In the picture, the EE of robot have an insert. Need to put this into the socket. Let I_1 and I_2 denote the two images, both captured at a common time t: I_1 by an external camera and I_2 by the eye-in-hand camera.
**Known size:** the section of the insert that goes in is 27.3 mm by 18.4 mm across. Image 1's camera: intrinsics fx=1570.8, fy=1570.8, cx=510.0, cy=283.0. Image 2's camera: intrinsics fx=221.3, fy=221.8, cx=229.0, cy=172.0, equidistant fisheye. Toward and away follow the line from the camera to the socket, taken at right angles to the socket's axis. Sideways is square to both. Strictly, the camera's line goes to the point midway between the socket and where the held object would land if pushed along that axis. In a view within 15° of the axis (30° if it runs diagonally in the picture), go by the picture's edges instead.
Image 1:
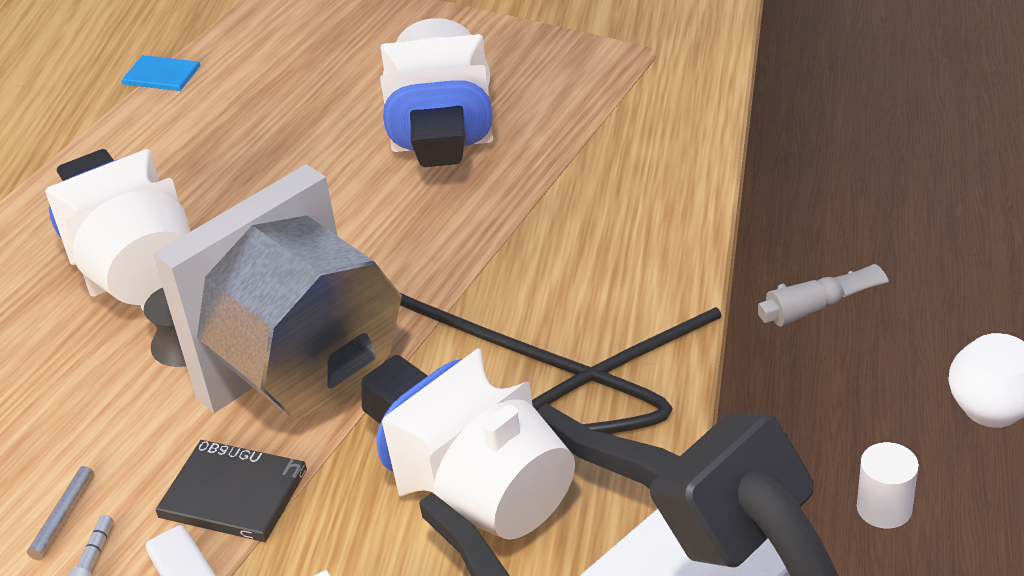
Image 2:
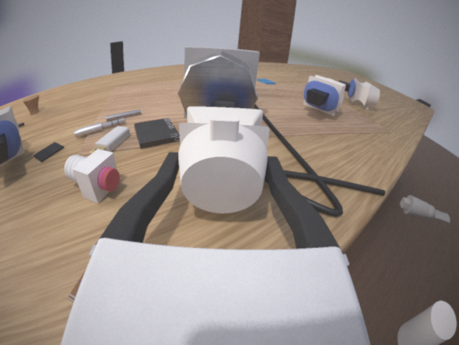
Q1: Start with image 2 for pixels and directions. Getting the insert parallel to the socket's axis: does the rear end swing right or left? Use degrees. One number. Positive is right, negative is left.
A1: 0
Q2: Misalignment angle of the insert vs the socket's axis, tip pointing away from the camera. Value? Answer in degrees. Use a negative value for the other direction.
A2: 0
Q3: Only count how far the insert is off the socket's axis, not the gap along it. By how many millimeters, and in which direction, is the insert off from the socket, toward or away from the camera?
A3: 2.3 mm away from the camera
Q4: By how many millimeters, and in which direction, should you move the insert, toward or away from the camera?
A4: 2.3 mm toward the camera
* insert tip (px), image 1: (382, 380)
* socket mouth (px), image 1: (350, 359)
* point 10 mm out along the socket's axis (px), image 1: (364, 369)
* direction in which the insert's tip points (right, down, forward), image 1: [-0.68, -0.44, 0.58]
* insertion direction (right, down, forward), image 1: [-0.68, -0.44, 0.58]
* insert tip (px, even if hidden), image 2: (224, 119)
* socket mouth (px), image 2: (222, 109)
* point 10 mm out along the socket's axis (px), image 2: (222, 113)
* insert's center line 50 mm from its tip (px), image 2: (223, 146)
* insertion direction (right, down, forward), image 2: [0.00, -0.59, 0.81]
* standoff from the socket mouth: 18.7 mm
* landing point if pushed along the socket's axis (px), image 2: (225, 112)
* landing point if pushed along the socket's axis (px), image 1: (355, 359)
